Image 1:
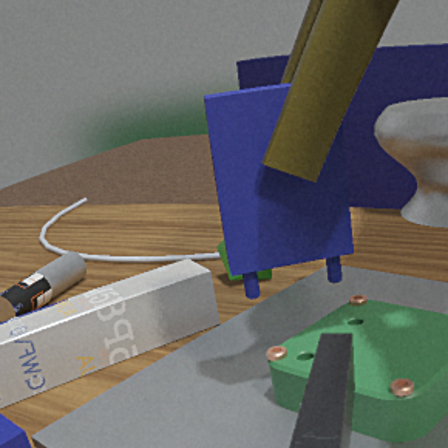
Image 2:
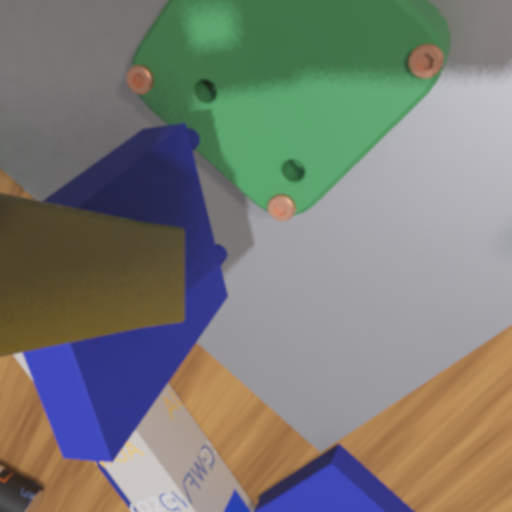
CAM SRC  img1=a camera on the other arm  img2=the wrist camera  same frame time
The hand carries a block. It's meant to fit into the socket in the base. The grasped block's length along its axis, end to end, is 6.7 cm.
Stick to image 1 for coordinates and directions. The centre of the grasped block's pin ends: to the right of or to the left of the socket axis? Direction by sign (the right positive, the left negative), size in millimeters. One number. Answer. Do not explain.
-10.1

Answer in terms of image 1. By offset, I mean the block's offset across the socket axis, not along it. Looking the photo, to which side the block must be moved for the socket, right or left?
Right

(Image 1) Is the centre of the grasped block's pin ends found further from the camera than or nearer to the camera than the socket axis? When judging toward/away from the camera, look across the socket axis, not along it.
Further

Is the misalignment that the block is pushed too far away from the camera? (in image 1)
Yes

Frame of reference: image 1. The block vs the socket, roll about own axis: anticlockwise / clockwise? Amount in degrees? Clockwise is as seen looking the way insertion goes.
Clockwise, 38.9°

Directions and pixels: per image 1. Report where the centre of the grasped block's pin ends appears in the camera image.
(294, 289)

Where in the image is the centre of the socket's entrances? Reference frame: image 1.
(331, 337)

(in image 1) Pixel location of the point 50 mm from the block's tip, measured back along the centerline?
(276, 140)

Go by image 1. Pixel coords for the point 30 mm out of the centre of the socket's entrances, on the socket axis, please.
(321, 253)

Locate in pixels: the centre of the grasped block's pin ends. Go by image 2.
(205, 197)

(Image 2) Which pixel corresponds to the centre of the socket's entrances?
(248, 132)

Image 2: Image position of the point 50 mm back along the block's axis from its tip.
(100, 306)

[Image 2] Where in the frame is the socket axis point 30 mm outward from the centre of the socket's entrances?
(202, 177)

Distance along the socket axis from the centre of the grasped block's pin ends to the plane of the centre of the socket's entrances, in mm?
17.2 mm

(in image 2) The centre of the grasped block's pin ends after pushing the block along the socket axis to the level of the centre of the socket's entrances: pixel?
(230, 170)

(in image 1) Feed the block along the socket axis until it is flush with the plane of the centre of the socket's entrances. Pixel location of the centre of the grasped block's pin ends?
(301, 335)
